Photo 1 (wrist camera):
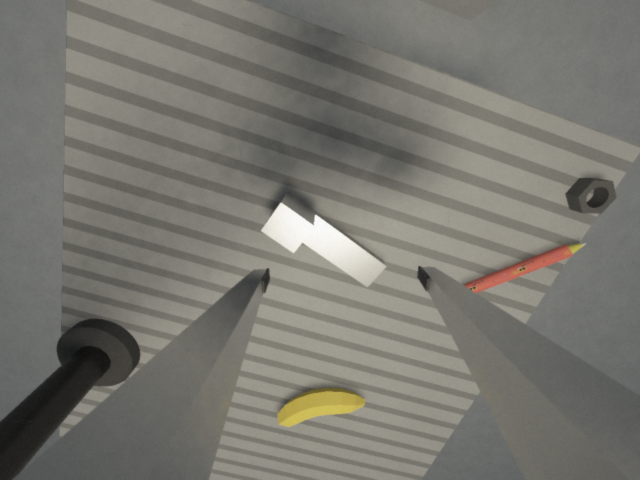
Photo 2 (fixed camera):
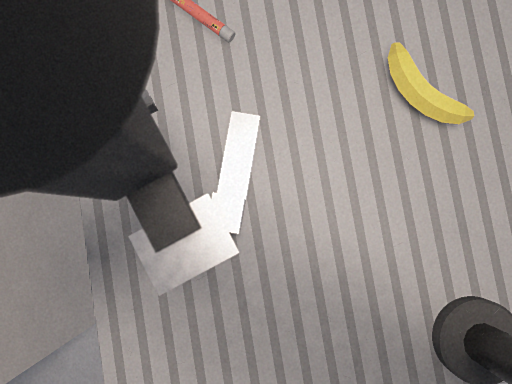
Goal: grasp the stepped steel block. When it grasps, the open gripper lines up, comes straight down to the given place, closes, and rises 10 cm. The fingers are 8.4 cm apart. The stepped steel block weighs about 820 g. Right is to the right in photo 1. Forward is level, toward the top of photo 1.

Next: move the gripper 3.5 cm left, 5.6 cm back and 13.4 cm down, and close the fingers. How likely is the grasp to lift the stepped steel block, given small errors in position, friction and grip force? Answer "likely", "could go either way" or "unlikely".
unlikely
